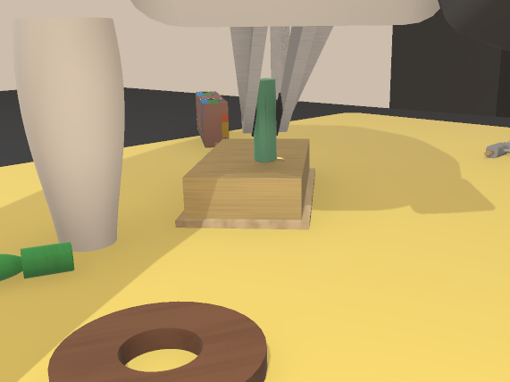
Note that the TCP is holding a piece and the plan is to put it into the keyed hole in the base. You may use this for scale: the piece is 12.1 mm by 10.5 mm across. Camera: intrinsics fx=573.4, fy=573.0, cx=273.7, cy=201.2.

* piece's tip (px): (265, 159)
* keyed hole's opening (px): (272, 159)
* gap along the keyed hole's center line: 2.5 mm
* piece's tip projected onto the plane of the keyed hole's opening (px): (265, 165)

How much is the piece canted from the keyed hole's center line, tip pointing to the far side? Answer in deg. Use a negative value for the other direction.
0

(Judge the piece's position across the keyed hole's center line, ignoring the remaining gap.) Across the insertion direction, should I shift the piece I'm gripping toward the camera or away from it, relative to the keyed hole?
I should shift it away from the camera.
